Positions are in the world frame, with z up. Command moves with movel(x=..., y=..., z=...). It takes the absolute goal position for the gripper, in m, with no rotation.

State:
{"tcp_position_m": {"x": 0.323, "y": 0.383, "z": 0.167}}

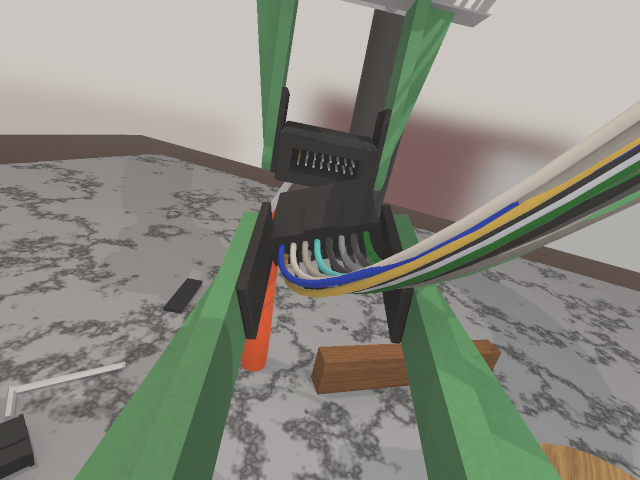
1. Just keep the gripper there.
movel(x=0.323, y=0.383, z=0.167)
